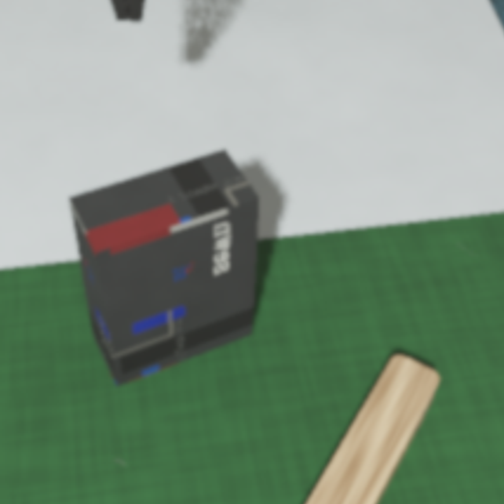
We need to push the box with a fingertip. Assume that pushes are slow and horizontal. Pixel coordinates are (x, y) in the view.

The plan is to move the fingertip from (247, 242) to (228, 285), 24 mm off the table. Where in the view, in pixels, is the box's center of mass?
(168, 272)

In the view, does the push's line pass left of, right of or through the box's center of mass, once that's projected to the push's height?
Right of it

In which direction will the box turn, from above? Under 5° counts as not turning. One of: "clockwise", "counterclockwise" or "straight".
clockwise
